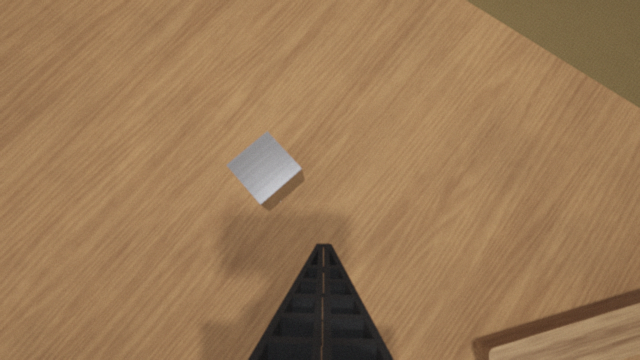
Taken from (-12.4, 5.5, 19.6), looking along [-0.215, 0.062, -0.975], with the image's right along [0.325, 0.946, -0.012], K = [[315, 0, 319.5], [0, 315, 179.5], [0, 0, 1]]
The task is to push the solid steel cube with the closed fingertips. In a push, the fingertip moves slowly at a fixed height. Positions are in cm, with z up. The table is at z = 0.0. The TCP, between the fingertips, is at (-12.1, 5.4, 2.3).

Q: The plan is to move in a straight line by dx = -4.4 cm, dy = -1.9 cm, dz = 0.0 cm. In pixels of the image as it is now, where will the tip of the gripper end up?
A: (265, 192)

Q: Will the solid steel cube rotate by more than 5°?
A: Yes
